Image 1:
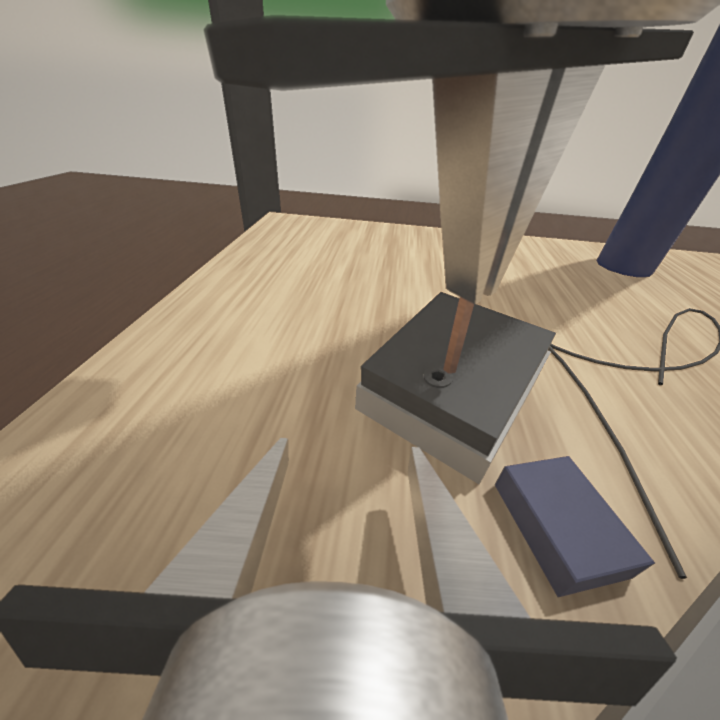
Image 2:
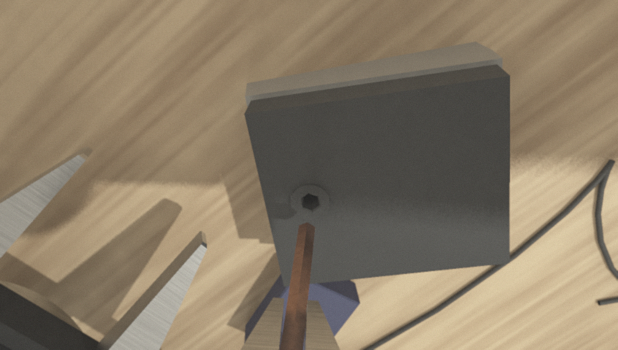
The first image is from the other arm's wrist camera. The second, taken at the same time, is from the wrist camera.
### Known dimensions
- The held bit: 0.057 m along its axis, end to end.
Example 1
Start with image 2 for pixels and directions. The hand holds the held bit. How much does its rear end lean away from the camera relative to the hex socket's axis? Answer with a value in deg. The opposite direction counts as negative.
1

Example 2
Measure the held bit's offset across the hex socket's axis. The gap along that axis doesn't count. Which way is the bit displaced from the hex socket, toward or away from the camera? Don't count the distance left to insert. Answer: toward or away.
away

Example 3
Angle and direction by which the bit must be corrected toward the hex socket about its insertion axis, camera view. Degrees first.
14° counterclockwise

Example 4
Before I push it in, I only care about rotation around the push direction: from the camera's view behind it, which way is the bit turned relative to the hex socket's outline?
Clockwise

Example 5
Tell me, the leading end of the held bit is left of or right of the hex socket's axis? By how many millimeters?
0 mm
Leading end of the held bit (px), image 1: (449, 369)
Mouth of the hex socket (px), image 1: (438, 375)
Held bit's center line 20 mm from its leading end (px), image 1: (459, 332)
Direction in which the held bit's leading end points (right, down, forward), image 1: [0.02, 0.70, 0.71]
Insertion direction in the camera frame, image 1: [0.02, 0.72, 0.70]
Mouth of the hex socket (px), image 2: (310, 202)
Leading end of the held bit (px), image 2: (306, 229)
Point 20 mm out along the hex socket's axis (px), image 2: (306, 237)
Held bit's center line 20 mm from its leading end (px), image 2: (301, 270)
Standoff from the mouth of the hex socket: 8 mm
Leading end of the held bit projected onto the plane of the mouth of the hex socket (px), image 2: (308, 216)
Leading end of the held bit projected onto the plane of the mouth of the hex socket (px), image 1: (446, 382)

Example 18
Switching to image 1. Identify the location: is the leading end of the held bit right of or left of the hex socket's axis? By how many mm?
4 mm right

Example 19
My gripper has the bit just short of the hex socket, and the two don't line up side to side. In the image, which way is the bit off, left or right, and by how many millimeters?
Right, 4 mm
